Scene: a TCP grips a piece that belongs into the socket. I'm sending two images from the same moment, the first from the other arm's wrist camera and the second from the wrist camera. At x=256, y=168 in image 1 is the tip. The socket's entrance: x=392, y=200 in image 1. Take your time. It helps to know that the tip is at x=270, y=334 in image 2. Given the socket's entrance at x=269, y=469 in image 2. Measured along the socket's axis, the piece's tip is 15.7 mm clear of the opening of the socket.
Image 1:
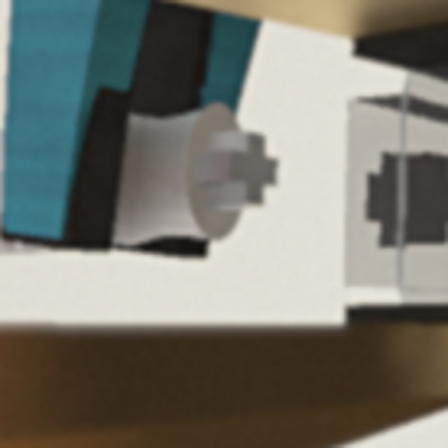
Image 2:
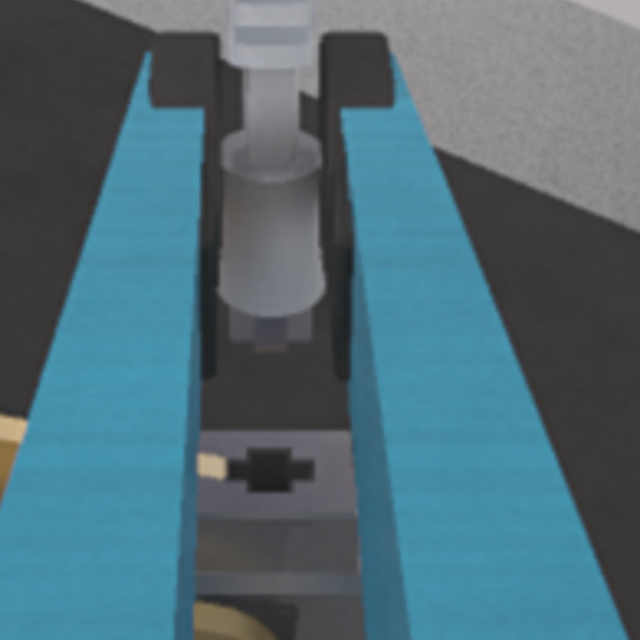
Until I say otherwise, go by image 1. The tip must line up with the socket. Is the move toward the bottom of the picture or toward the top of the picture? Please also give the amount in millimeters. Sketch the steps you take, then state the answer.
Tip at x=256, y=168, socket at x=392, y=200
Gap along the axis ≈ 15.7 mm
Pushed straight in, it lands at x=393, y=158
Its miss has a component of 42.1 px toward the top of the picture
Scale that way ≈ 11.43 px/mm
Offset = 42.1 / 11.43 = 3.7 mm
Answer: down, 3.7 mm
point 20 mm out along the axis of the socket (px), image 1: x=220, y=210
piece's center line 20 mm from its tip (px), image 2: x=271, y=121
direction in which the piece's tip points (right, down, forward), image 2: [0.00, 0.95, 0.30]
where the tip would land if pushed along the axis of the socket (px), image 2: x=269, y=490
